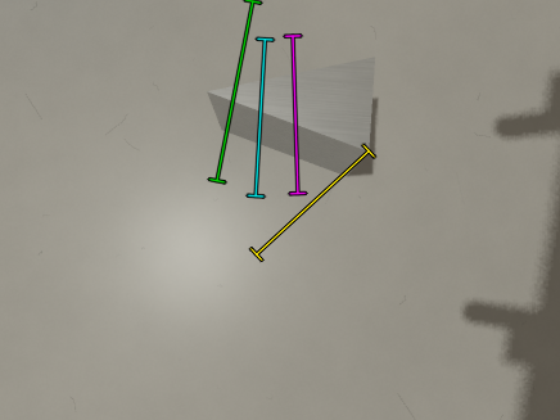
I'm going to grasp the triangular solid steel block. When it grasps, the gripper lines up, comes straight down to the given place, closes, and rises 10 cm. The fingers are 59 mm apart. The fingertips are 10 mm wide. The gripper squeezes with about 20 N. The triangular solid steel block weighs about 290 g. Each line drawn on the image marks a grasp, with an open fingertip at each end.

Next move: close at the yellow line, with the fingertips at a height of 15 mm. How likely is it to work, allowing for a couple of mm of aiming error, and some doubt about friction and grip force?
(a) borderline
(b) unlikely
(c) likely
b
